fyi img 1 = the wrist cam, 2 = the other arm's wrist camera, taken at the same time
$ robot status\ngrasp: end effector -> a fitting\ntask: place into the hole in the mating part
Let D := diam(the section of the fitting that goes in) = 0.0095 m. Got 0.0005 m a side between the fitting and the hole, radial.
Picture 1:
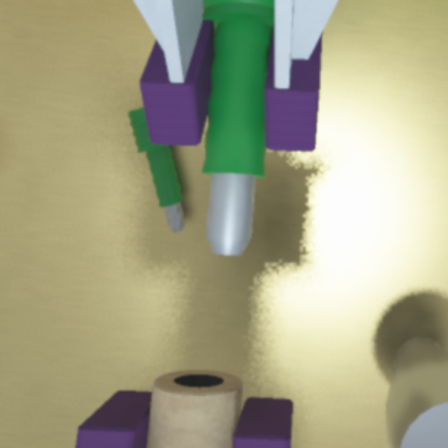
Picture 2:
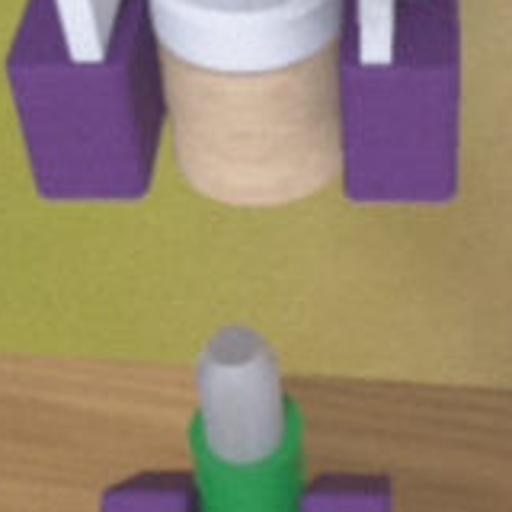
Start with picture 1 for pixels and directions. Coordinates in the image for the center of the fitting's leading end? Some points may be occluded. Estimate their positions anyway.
[227, 253]

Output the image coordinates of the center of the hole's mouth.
[199, 380]

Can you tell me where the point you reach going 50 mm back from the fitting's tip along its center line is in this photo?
[245, 23]

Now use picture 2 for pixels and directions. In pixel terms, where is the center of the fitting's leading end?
[233, 345]

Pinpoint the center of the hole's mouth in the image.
[262, 142]

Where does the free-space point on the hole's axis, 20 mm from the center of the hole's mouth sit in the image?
[274, 269]

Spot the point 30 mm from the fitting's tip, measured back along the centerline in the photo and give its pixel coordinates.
[253, 491]

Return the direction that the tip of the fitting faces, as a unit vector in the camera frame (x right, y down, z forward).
[0.00, -0.77, -0.64]

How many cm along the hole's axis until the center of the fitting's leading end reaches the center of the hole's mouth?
2.58 cm

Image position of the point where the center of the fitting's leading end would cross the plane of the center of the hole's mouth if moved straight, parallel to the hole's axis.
[212, 186]

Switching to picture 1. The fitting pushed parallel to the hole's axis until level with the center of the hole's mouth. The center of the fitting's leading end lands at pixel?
[216, 390]

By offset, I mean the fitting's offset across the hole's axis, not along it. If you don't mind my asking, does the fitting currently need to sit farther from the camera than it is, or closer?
farther

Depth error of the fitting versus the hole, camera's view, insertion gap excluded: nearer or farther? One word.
nearer

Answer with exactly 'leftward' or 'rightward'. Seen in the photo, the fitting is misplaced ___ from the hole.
rightward

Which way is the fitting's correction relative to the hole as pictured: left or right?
Left

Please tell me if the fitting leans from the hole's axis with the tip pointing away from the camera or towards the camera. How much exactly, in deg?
0 deg
